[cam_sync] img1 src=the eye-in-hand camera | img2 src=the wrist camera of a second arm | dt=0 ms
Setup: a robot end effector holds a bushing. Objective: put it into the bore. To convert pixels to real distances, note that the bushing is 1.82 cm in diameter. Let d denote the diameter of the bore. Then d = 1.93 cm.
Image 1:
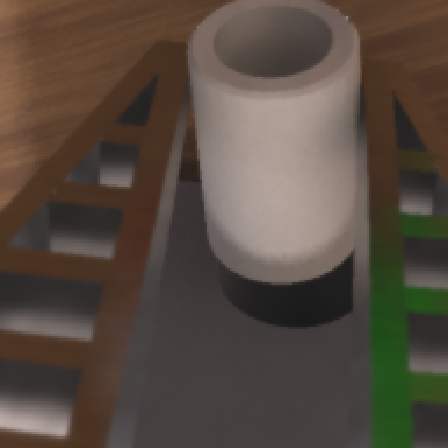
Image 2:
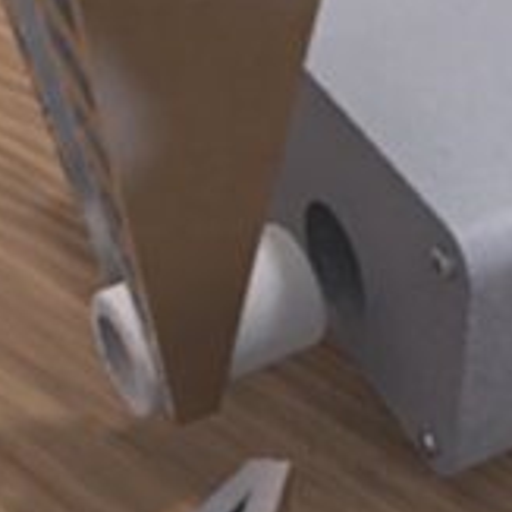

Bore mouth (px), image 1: (294, 269)
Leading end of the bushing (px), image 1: (283, 226)
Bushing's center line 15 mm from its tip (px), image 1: (278, 131)
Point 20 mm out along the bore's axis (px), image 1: (303, 145)
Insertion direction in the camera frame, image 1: [0.01, 0.83, 0.56]
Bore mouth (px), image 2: (334, 262)
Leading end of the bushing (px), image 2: (291, 284)
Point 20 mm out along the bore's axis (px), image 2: (209, 308)
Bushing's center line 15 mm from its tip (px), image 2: (199, 322)
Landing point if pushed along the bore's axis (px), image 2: (339, 266)
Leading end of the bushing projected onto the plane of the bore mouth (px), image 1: (280, 272)
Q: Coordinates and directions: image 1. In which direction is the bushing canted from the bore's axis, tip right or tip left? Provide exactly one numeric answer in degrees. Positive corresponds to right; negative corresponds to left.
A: 5
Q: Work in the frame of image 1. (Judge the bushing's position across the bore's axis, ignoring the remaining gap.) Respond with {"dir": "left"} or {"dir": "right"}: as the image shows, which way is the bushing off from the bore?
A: {"dir": "left"}
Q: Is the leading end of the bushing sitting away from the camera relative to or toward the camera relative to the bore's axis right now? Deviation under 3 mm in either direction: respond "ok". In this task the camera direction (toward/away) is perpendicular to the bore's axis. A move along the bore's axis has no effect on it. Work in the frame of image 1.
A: ok
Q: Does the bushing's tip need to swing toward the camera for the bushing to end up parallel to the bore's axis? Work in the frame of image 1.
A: Yes
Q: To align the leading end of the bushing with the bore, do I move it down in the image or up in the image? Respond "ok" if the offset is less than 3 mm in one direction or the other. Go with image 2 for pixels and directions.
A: ok
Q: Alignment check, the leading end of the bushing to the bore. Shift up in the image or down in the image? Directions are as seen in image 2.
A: Up
